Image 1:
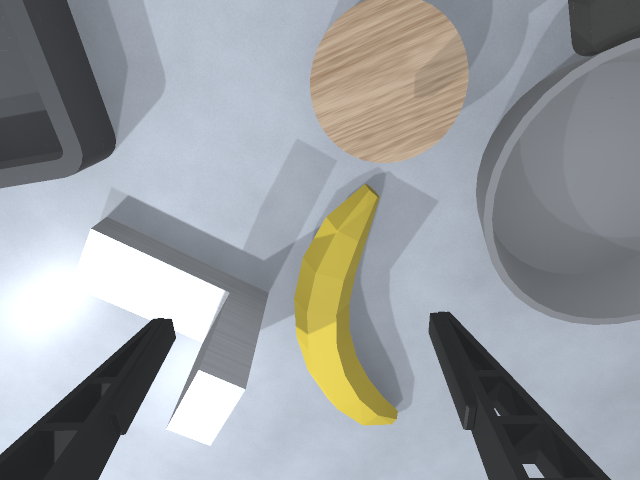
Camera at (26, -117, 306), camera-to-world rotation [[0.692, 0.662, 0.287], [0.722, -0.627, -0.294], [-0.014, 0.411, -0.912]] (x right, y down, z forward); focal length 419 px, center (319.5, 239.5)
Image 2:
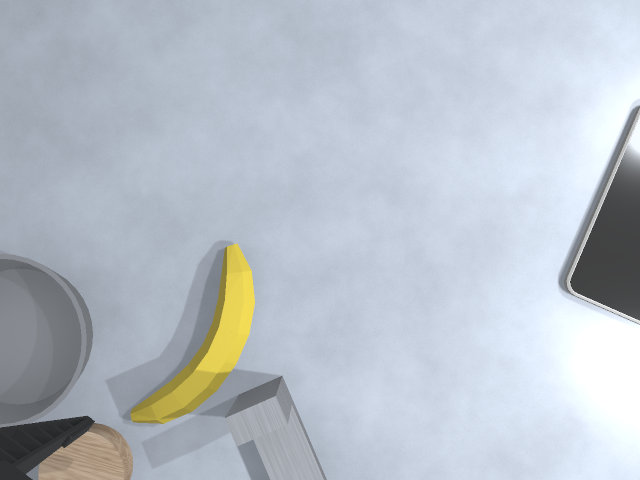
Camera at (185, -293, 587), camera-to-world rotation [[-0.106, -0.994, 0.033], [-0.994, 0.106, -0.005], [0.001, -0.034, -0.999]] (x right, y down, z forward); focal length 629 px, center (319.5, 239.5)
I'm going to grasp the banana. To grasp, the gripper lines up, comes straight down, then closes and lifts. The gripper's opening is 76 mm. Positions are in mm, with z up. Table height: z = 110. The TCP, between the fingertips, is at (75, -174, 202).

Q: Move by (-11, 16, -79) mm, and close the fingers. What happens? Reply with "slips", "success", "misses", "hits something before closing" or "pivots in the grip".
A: misses

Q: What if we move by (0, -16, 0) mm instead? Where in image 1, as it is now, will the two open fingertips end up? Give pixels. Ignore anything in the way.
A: (143, 356) and (387, 351)

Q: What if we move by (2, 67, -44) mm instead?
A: (338, 149) and (557, 142)
